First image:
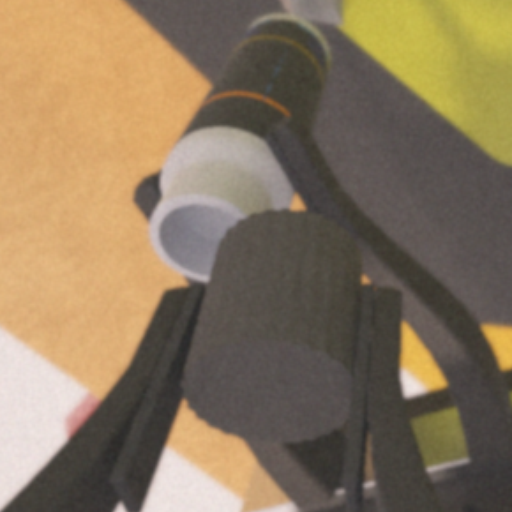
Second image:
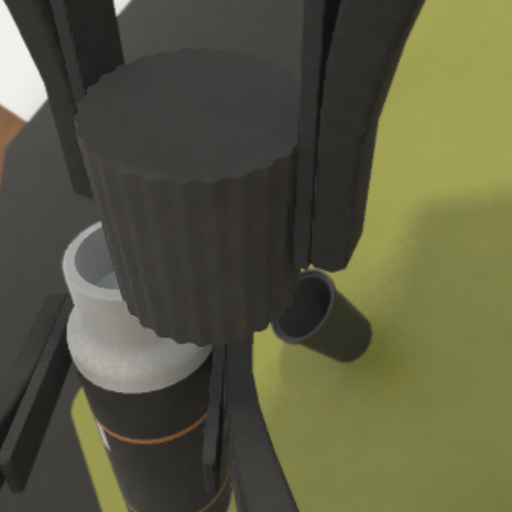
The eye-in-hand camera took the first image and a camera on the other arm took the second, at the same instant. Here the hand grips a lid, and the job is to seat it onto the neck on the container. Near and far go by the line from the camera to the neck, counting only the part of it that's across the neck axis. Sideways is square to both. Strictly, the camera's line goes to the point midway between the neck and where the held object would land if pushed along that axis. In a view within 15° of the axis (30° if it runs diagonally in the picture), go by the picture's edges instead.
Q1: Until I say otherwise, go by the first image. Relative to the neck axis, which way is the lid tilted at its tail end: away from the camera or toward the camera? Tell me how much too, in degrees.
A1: 3° away
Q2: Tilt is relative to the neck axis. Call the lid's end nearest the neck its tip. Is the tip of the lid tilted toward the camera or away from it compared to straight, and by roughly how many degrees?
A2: Toward the camera, 3°
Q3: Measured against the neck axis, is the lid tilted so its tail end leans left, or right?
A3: right
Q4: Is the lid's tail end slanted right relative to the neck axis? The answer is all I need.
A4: yes
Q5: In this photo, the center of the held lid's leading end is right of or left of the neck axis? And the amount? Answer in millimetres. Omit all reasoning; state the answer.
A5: 15.7 mm right
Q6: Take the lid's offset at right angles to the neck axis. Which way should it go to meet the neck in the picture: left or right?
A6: Left
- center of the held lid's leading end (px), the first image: (290, 263)
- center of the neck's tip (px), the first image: (205, 241)
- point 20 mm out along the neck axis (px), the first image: (171, 318)
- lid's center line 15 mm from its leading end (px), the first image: (281, 328)
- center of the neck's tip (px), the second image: (128, 251)
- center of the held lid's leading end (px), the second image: (210, 268)
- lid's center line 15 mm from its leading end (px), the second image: (204, 192)
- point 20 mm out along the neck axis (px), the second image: (105, 145)
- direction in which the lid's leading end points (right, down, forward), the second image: [-0.02, 0.70, 0.71]
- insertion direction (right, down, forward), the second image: [0.00, 0.77, 0.64]
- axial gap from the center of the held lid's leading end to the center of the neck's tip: 4.1 mm
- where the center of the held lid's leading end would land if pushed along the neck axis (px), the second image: (212, 288)
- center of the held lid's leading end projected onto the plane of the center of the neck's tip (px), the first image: (294, 249)
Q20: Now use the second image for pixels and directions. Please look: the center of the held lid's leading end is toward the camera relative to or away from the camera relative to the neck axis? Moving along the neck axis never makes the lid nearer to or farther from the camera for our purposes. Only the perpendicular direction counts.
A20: toward
